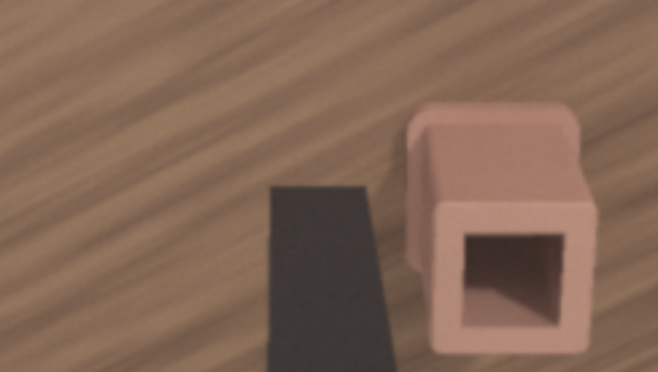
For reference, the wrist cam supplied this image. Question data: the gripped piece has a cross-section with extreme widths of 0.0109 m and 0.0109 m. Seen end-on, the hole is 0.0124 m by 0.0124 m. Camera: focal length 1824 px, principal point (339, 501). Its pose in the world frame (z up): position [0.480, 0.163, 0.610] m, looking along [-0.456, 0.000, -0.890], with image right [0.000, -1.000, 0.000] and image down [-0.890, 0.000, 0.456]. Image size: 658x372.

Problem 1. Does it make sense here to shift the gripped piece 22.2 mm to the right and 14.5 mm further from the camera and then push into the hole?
No. Tilt the gripped piece's rear end 2° to the left, pivoting on its tip. Then make that move, and push it straight in.
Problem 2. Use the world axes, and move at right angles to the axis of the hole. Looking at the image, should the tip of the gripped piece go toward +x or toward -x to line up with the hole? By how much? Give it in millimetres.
11.5 mm -x
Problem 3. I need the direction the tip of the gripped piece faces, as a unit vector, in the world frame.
[-0.04, 0.03, -1.00]
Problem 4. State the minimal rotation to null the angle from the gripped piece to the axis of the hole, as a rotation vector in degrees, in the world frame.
[-2, -2, 0]
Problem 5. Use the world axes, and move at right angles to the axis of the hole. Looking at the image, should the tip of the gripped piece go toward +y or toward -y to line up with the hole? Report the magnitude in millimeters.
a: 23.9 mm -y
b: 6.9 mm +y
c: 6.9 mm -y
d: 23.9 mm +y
a
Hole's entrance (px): (512, 280)
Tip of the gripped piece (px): (318, 232)
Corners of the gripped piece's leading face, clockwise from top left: (269, 186), (366, 185), (365, 277), (271, 278)
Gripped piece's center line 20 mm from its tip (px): (322, 287)
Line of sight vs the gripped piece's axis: 17°
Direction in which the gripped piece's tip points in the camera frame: [-0.03, -0.42, 0.91]
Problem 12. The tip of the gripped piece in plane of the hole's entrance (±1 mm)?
No
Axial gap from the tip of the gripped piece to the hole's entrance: 15.4 mm
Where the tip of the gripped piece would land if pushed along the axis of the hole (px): (319, 191)
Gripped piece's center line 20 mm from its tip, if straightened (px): (316, 295)
